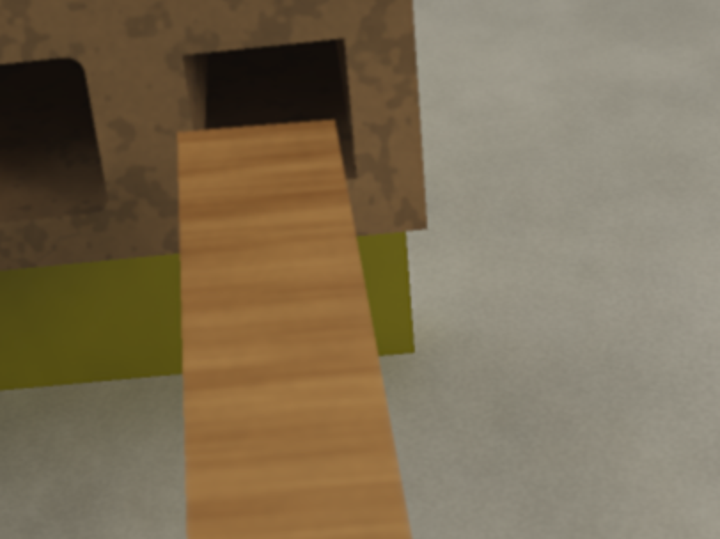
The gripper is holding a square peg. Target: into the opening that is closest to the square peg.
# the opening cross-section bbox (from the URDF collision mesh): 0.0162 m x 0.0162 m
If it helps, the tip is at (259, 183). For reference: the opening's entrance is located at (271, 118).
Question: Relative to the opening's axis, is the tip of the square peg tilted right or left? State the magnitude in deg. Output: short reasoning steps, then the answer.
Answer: Tip at (259, 183)
30 mm back along its center line: (284, 424)
If it were straight, that would be at (266, 389)
The difference has a component of 16.2 px right
At about 13.36 px/mm, that's 16.2 / 13.36 = 1.2 mm
Its back end leans asin(1.2 / 30) = 2° that way, so its tip points left
Answer: 2 deg left

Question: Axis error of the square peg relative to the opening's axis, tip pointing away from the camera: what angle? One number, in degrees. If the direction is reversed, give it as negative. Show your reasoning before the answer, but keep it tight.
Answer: If it were straight, the square peg would be seen about 31° from end-on
It's seen about 38° from end-on
Its back end leans 38 - 31 = 7° away from the camera, so its tip points towards the camera
Answer: -7

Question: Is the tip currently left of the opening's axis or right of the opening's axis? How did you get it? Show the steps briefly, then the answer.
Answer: Tip at (259, 183), opening at (271, 118)
Gap along the axis ≈ 12.8 mm
Pushed straight in, it lands at (257, 118)
Its miss has a component of 14.0 px left
Scale that way ≈ 9.87 px/mm
Offset = 14.0 / 9.87 = 1.4 mm
Answer: left

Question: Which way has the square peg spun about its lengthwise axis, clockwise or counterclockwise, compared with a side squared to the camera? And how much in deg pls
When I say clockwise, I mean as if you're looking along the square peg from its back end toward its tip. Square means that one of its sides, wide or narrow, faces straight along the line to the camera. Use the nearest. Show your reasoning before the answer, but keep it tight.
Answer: Across its tip, its midline runs from (192, 188) to (326, 177)
Square to the camera, that would run from (192, 189) to (326, 176)
So it's rolled about 1° clockwise
Answer: 1 deg clockwise

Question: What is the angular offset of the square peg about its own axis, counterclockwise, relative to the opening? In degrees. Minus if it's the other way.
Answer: -3

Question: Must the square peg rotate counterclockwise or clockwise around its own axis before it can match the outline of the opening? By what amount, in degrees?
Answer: 3 deg counterclockwise
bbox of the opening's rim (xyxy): [182, 37, 357, 194]
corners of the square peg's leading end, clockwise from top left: (186, 133), (324, 122), (328, 230), (197, 240)
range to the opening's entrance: 14.4 cm
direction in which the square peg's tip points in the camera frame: [-0.04, -0.54, 0.84]
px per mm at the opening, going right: 9.9
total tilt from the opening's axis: 7 deg
